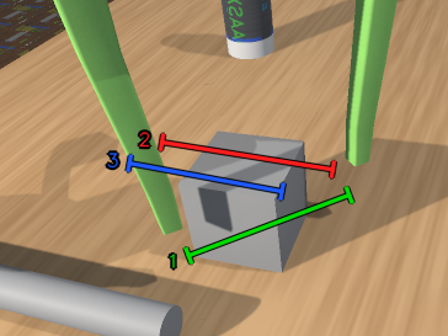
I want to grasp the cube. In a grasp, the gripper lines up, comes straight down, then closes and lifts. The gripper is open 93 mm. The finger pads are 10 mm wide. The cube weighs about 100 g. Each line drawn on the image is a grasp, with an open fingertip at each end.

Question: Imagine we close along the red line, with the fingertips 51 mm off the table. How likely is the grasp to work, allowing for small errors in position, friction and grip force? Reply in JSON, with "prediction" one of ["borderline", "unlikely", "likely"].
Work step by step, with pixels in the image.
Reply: Open fingertips: [161, 142] and [332, 169]
Way in: clear.
Between the pads: nothing. They close 3 mm short of it.
Answer: {"prediction": "unlikely"}
